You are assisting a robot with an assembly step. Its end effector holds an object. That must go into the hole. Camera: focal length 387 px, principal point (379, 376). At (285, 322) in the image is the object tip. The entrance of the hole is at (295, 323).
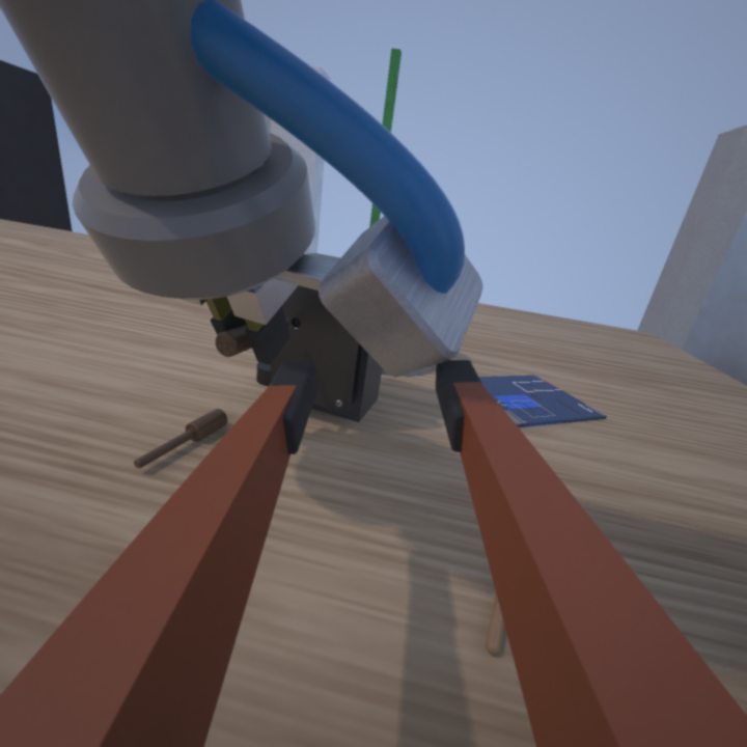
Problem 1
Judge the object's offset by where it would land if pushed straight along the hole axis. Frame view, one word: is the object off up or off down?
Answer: up
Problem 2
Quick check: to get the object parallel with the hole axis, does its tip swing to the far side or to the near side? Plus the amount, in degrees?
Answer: Near side, 3°
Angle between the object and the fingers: 58°
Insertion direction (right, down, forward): [0.30, -0.33, 0.89]
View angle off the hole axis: 32°
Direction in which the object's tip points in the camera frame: [0.27, -0.31, 0.91]
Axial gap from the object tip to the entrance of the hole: 7.3 mm
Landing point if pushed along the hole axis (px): (292, 320)
